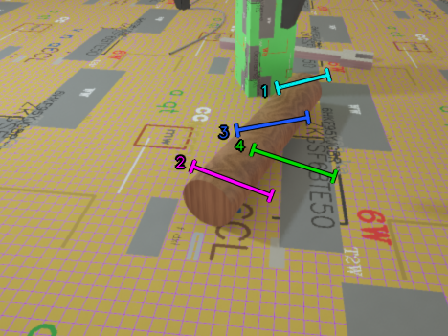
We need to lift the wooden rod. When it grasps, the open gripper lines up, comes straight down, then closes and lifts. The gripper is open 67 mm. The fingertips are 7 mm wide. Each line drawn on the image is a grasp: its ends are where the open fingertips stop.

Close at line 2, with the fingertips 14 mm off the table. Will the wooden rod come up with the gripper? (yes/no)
yes
